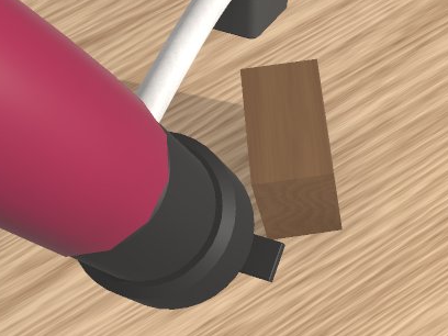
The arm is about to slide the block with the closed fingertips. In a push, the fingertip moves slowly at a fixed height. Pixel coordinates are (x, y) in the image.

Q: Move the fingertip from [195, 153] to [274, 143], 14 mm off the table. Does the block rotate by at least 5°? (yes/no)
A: yes
